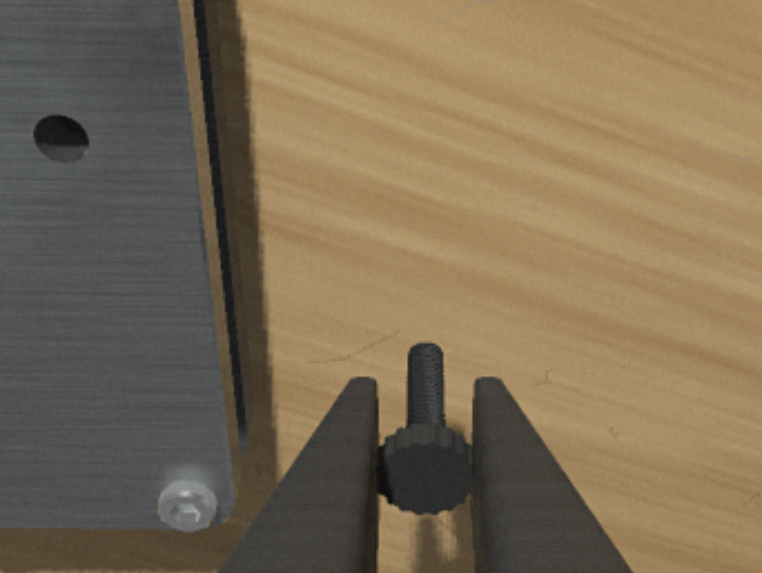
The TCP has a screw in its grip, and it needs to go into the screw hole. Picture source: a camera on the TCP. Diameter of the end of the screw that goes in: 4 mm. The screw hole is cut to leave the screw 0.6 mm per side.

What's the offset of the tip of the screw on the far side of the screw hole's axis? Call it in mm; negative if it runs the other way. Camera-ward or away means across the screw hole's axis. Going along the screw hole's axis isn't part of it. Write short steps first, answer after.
Tip at x=425, y=354, screw hole at x=61, y=139
Gap along the axis ≈ 0.1 mm
Pushed straight in, it lands at x=425, y=354
Its miss has a component of 124.7 px away from the camera
Scale that way ≈ 8.06 px/mm
Offset = 124.7 / 8.06 = 15.5 mm
Answer: +15.5
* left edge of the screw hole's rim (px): x=33, y=132
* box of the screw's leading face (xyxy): [407, 340, 443, 369]
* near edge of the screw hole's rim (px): x=64, y=115
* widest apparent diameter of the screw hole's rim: 58 px
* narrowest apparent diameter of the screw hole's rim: 46 px
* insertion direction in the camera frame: [0.00, -0.55, 0.83]
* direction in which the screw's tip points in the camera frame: [0.00, -0.55, 0.83]
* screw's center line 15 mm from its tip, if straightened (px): x=425, y=452
